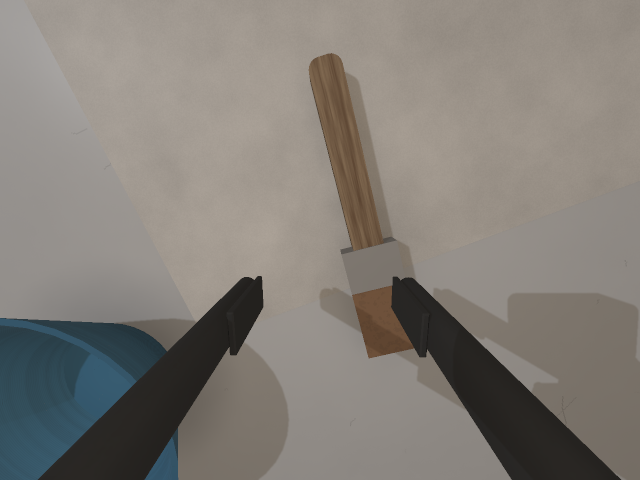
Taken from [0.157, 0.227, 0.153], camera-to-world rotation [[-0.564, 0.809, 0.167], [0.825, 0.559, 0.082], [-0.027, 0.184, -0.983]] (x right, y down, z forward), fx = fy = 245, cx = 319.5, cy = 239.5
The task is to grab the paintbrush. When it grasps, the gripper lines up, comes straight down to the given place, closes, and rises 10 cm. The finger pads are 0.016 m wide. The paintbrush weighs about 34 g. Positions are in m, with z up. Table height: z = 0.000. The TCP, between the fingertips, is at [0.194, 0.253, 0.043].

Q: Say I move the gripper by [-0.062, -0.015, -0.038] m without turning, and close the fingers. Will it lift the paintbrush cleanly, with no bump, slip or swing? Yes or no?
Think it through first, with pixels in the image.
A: Open fingertips: [313, 169] and [419, 168]
Their height above the table: 0.005 m
Way in: clear.
The fingers overlap it by 0.007 m from their tips.
Width at the pads: 0.019 m
Once gripped, the pads press on it head-on.
Weight: about 34 g
Center of mass: [365, 237], 0.042 m horizontally from the middle of where it's gripped
The pads can hold that.
Answer: Yes

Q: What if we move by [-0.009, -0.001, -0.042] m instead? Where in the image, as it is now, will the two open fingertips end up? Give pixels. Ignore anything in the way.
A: [285, 253] and [381, 253]

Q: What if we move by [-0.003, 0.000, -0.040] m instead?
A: [281, 263] and [377, 263]
